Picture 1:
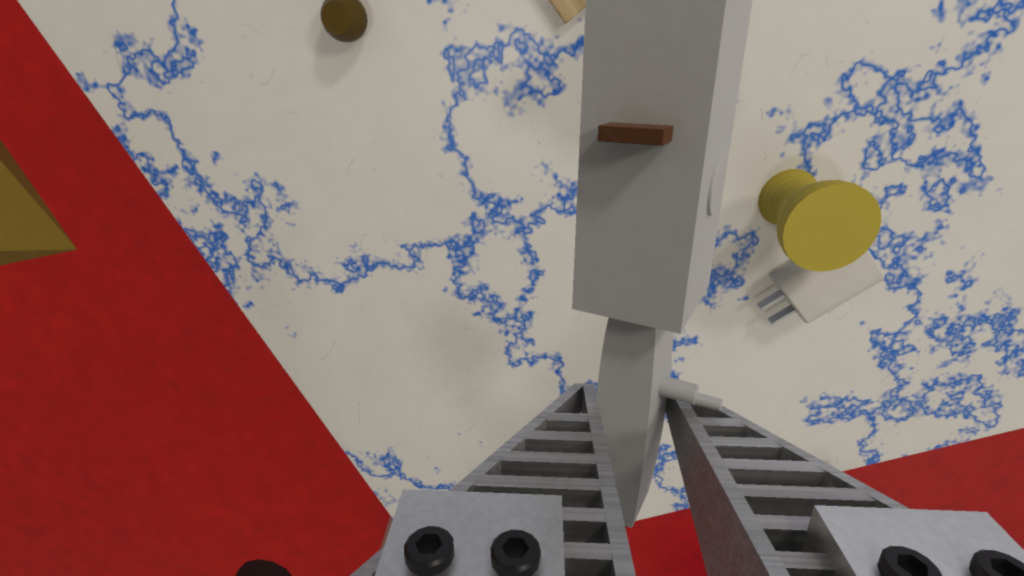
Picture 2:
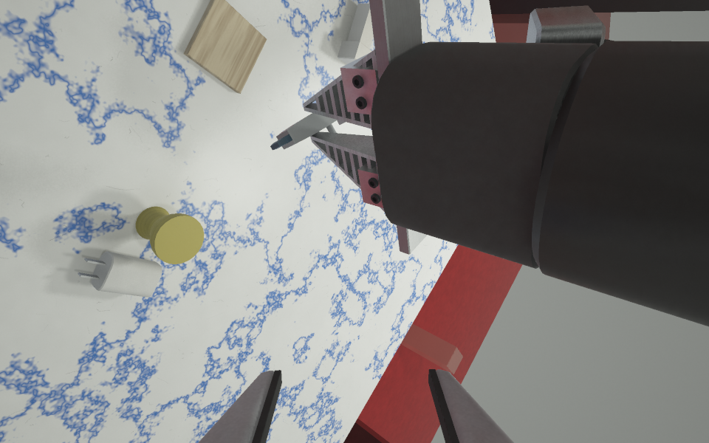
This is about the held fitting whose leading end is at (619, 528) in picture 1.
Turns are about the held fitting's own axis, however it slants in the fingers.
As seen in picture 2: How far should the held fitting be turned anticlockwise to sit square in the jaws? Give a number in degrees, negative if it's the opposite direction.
-26

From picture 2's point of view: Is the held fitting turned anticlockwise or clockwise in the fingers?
anticlockwise
